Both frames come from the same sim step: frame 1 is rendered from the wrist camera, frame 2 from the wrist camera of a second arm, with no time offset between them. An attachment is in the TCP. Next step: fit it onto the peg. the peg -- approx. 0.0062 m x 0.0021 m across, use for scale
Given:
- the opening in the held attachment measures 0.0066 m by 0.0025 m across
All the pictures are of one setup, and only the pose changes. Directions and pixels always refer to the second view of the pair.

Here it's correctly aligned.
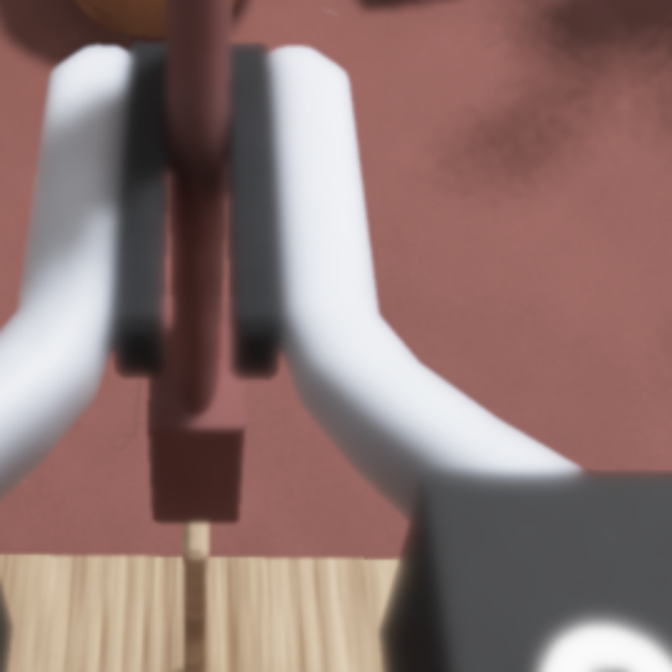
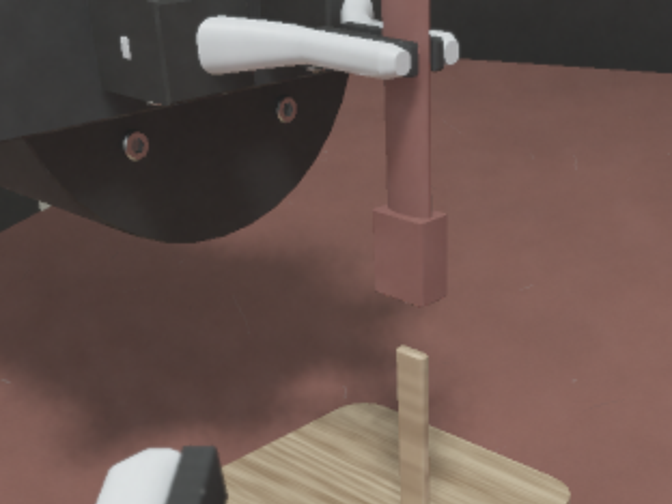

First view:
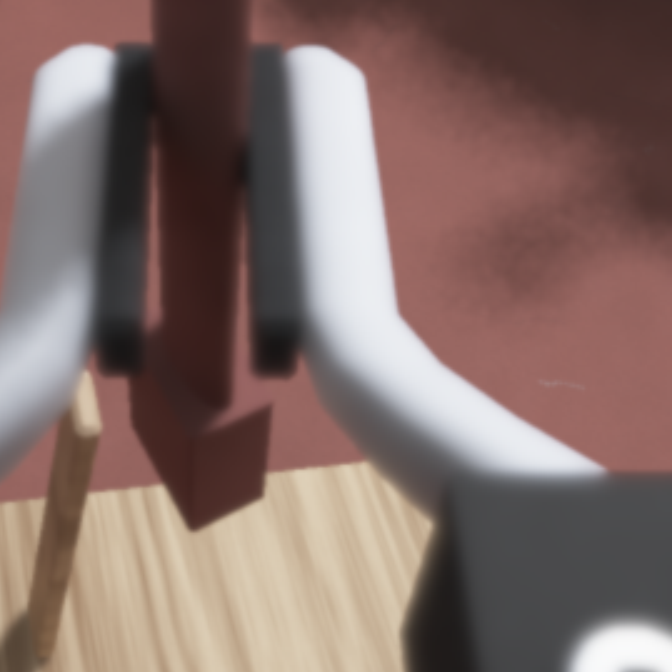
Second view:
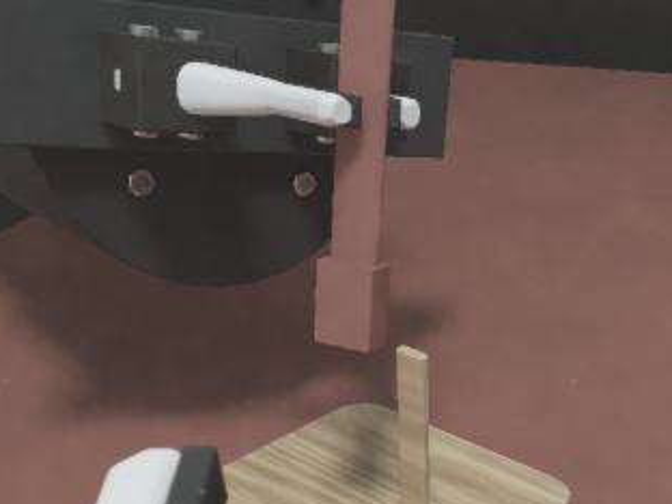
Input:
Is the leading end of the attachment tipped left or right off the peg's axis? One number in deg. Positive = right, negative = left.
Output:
-6
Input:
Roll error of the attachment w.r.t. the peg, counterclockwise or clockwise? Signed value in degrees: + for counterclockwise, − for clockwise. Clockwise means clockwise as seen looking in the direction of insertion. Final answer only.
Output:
15
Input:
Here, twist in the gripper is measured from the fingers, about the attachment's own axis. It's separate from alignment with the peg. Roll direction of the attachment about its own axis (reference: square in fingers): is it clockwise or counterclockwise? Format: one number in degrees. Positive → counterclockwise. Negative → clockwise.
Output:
28
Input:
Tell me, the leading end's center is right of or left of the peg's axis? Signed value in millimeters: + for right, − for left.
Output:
-10.5
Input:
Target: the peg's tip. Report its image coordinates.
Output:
(412,350)
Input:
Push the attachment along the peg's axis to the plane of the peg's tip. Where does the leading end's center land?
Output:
(350,352)
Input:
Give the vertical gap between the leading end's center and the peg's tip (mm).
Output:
1.4 mm

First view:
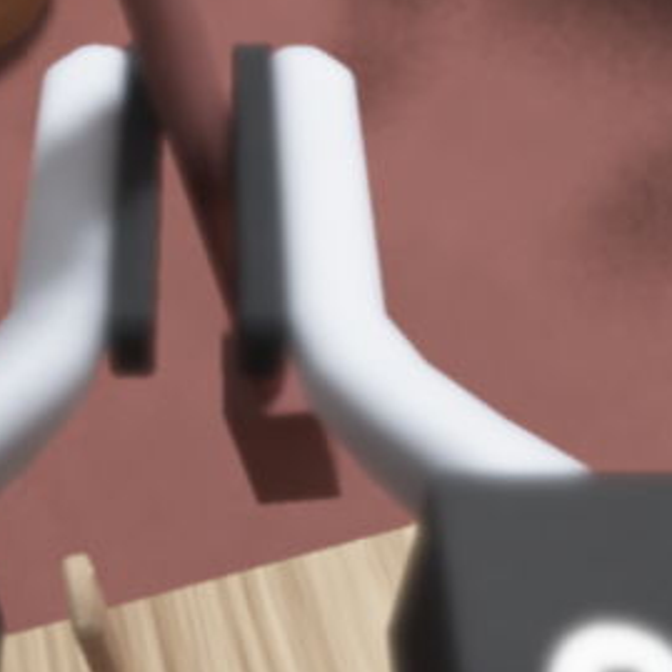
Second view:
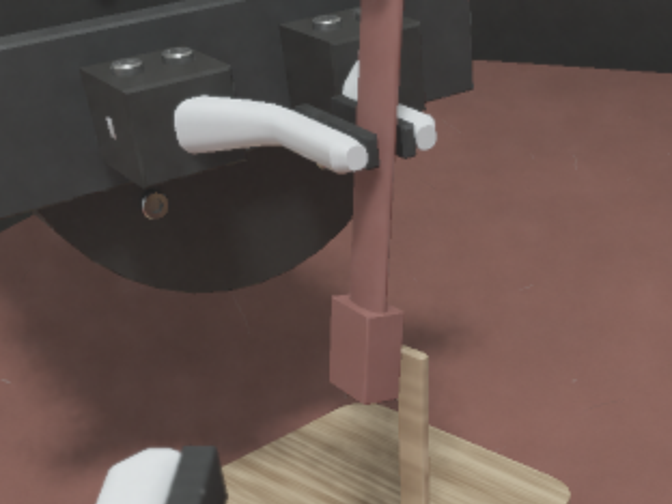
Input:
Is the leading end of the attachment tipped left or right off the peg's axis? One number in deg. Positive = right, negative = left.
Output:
-5
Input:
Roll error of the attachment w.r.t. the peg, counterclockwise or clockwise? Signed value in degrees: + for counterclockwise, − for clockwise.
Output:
-14
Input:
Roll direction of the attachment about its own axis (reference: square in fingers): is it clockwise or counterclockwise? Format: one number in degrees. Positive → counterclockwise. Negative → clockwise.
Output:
0
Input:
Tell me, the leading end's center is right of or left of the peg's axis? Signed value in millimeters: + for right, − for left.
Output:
-8.1
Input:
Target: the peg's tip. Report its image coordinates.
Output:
(412,350)
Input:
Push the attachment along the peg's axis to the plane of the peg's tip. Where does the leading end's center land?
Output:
(363,400)
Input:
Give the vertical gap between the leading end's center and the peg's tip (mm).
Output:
1.8 mm
